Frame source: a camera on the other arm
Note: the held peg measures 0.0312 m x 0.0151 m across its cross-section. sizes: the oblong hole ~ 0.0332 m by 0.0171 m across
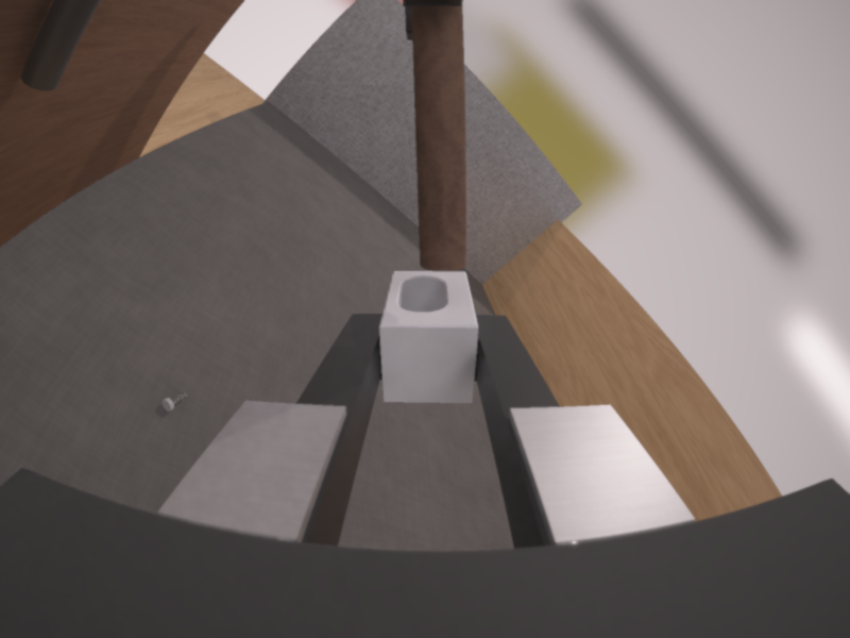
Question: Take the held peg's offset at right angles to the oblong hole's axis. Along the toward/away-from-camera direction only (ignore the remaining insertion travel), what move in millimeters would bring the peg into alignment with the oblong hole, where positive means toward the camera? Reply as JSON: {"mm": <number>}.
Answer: {"mm": -3}

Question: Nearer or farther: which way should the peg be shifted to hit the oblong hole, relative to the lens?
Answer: Farther

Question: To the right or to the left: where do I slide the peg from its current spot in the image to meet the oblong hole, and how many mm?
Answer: To the left, 7 mm

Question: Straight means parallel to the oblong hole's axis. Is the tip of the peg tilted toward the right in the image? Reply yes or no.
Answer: yes

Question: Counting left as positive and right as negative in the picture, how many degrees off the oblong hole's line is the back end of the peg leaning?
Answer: 2°

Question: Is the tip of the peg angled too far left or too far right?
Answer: Too far right
